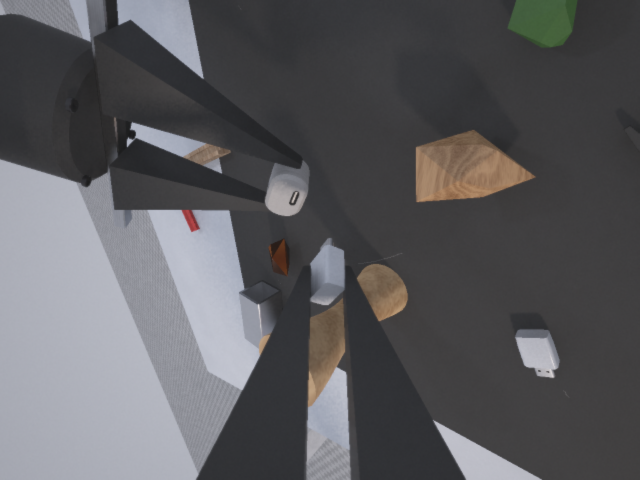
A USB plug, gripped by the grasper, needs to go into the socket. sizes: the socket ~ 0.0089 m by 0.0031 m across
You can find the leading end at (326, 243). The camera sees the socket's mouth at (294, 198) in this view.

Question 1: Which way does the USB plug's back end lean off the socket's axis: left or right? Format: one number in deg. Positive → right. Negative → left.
0
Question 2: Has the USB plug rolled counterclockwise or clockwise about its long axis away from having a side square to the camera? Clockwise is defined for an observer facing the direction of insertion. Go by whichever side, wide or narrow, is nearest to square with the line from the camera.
clockwise
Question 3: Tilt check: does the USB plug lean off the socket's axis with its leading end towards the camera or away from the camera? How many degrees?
towards, 2°
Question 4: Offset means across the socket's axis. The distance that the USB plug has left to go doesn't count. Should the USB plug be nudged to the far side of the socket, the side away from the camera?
No
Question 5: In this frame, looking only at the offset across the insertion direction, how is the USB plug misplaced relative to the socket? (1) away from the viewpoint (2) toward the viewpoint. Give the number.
1
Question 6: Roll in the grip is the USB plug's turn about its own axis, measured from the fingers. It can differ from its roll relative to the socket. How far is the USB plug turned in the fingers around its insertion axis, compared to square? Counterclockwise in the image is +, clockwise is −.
-26°
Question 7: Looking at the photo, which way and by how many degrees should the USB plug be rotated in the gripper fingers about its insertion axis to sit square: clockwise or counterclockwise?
counterclockwise, 26°
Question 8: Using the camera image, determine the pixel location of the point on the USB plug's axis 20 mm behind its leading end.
(326, 284)
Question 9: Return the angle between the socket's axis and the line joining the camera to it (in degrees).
39°
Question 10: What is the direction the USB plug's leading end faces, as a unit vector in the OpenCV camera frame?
[0.02, -0.75, 0.66]
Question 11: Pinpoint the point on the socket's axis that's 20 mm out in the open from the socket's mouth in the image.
(290, 229)
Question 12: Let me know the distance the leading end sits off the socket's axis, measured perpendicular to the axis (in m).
0.0155 m
